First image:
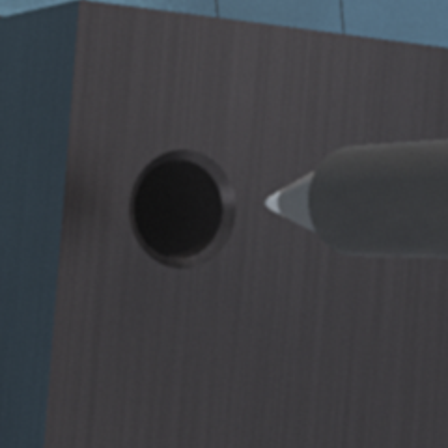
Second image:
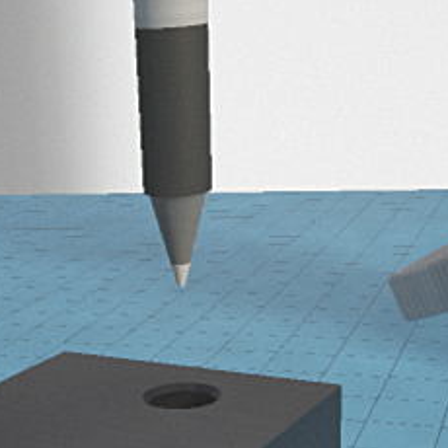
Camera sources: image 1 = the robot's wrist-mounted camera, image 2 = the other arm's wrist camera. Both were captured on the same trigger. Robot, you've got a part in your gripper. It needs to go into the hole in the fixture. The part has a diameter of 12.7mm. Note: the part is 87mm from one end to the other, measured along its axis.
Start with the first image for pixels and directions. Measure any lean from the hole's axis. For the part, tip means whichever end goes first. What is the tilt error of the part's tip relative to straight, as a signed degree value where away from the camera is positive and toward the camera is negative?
-2.6°

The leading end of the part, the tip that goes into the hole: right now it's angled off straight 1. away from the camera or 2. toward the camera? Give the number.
2

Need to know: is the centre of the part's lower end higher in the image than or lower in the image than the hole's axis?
higher

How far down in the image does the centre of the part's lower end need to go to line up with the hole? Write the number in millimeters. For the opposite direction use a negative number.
+1.1

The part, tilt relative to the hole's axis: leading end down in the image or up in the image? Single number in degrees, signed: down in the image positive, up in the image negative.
+1.3

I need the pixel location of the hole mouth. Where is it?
(183, 209)

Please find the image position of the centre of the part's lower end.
(270, 203)

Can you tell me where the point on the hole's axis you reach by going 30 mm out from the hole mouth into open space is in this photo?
(297, 212)

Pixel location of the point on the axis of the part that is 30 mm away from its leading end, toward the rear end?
(419, 199)

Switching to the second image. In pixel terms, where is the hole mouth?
(181, 395)

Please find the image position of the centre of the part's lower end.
(181, 285)

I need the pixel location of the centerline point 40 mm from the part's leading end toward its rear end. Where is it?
(172, 60)

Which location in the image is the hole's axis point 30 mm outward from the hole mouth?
(175, 244)

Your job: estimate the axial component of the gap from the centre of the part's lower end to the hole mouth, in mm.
22.4 mm

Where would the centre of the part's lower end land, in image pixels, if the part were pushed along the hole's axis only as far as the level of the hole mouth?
(185, 397)

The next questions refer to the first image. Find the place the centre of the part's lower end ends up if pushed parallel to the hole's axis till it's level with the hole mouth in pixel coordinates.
(187, 201)

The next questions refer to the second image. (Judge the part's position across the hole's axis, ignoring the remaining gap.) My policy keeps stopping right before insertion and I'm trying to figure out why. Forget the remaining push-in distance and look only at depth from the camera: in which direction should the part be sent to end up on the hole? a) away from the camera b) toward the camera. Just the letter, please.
a
